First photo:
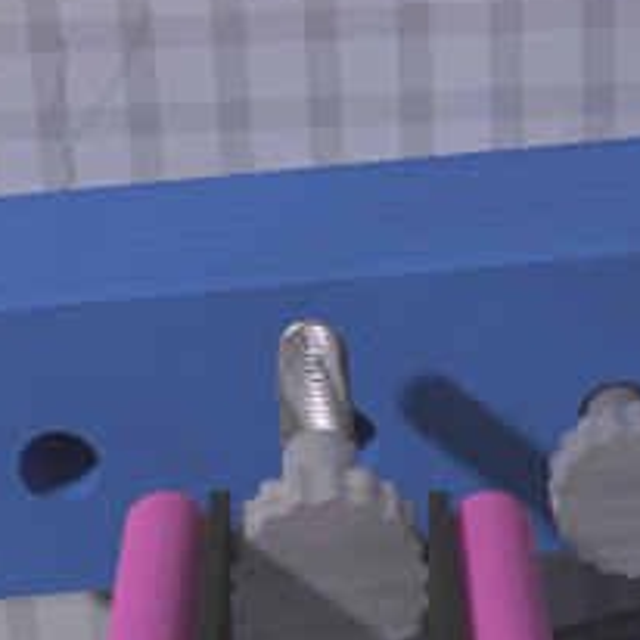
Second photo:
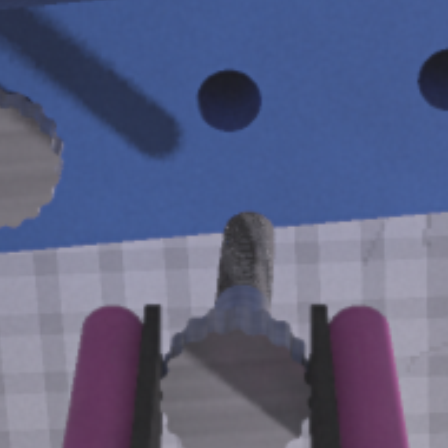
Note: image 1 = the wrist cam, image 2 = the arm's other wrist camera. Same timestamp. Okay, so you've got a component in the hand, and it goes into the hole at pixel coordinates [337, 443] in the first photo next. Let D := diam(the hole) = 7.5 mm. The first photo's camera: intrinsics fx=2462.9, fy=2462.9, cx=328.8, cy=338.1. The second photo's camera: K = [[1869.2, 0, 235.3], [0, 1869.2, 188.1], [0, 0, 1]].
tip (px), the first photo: [311, 350]
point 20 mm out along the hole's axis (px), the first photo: [338, 557]
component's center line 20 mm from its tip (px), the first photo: [320, 459]
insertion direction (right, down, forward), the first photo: [0.00, -0.43, 0.90]
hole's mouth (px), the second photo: [228, 100]
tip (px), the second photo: [249, 234]
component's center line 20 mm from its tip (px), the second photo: [242, 309]
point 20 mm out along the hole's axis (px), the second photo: [228, 159]
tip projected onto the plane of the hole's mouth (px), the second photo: [248, 208]
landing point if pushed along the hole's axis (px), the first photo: [312, 310]
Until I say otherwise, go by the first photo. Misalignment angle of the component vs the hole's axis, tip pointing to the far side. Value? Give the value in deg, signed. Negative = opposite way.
1
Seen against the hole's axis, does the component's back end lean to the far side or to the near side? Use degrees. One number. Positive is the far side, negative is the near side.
-1
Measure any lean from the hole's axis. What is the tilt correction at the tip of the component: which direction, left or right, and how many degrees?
Right, 2°
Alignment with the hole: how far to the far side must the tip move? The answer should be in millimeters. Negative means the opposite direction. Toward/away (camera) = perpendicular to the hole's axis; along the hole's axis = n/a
13.2
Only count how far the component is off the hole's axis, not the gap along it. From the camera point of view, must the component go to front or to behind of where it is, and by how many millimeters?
To behind, 13.2 mm
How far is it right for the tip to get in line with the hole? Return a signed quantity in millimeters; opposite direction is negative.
2.3
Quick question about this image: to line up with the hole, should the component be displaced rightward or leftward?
It should be displaced rightward.
